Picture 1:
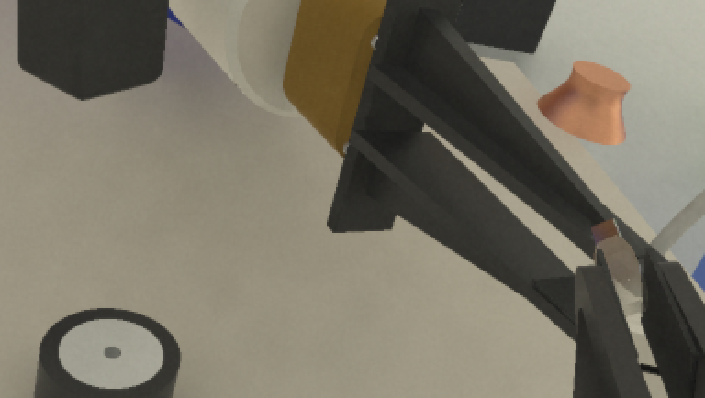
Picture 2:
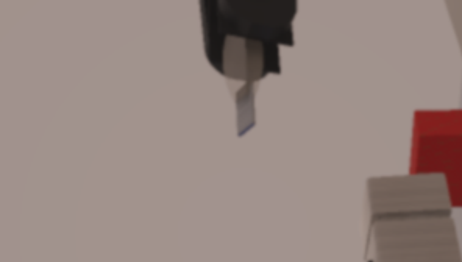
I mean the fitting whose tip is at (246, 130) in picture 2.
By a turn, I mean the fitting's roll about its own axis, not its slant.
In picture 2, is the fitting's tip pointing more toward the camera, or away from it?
toward

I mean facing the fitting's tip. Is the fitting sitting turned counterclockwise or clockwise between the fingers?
clockwise
